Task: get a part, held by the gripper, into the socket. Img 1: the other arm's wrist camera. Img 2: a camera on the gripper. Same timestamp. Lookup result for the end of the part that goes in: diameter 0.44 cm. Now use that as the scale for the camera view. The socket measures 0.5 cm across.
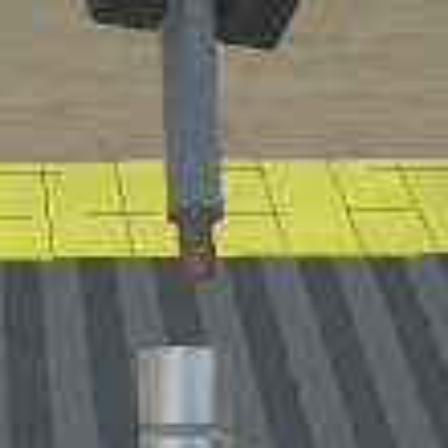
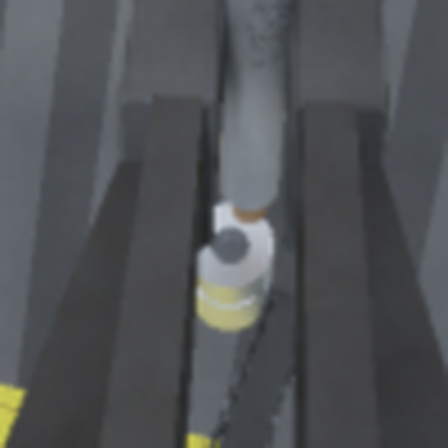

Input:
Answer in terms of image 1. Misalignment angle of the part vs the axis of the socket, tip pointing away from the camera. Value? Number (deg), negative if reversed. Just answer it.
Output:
-7.2
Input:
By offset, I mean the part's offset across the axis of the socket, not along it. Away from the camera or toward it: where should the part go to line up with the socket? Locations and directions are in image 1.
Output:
Toward it
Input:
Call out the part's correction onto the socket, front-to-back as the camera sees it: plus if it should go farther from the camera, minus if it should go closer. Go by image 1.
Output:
-2 mm
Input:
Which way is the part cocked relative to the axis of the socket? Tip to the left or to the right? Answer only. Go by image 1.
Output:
Right
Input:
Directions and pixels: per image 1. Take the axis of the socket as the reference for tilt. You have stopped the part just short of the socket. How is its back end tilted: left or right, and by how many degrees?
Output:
Left, 2.8°
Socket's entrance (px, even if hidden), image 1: (185, 352)
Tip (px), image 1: (197, 277)
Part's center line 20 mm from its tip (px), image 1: (191, 118)
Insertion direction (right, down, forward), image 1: [-0.01, 1.00, 0.00]
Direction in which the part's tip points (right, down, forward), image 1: [0.03, 0.99, -0.13]
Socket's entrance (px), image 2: (230, 245)
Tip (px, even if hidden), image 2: (248, 211)
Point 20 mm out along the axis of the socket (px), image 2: (231, 197)
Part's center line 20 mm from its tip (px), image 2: (252, 137)
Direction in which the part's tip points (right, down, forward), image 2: [-0.06, 0.61, 0.79]
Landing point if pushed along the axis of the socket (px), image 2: (248, 232)
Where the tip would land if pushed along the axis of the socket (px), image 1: (197, 355)
